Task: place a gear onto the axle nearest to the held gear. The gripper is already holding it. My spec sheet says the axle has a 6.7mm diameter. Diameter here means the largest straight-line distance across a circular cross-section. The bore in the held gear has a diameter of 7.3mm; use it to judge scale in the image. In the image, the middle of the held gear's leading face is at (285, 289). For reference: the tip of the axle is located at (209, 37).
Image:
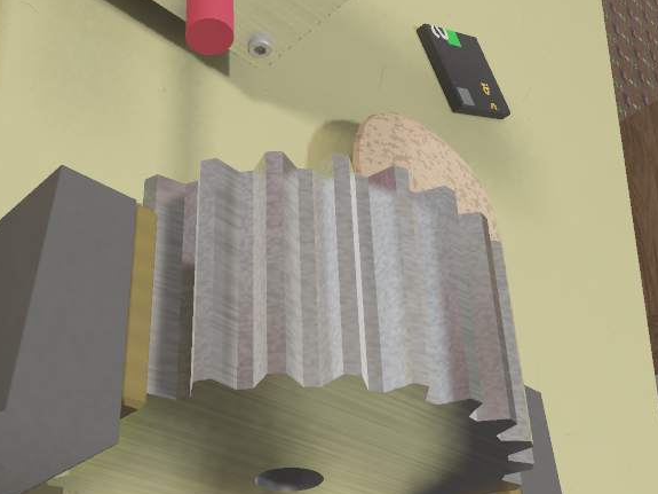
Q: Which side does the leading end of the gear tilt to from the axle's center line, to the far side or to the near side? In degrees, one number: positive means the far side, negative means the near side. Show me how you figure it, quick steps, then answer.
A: Leading end at (285, 289)
20 mm back along its center line: (288, 447)
If it were straight, that would be at (292, 445)
The difference has a component of 1.7 px to the far side
At about 3.7 px/mm, that's 1.7 / 3.7 = 0.5 mm
Its back end leans asin(0.5 / 20) = 1° that way, so its leading end points to the near side
=> -1
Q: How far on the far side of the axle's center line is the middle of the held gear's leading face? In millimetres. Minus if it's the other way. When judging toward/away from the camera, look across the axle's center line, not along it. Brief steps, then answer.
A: Leading end at (285, 289), axle at (209, 37)
Gap along the axis ≈ 40.3 mm
Pushed straight on, it lands at (275, 48)
Its miss has a component of 11.9 px to the far side
Scale that way ≈ 5.41 px/mm
Offset = 11.9 / 5.41 = 2.2 mm
=> 2.2
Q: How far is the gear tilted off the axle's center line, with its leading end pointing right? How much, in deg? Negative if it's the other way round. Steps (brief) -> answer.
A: Leading end at (285, 289)
20 mm back along its center line: (288, 447)
If it were straight, that would be at (292, 445)
The difference has a component of 3.9 px left
At about 9.2 px/mm, that's 3.9 / 9.2 = 0.4 mm
Its back end leans asin(0.4 / 20) = 1° that way, so its leading end points right
=> 1
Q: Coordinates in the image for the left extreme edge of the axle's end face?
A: (185, 37)
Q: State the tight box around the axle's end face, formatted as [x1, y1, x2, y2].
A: [185, 18, 234, 55]
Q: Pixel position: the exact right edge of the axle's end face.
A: (234, 36)
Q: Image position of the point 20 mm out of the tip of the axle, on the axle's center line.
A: (209, 147)
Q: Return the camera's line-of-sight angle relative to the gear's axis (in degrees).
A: 59°
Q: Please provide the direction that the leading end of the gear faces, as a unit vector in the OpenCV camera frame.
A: [-0.02, -0.86, 0.50]
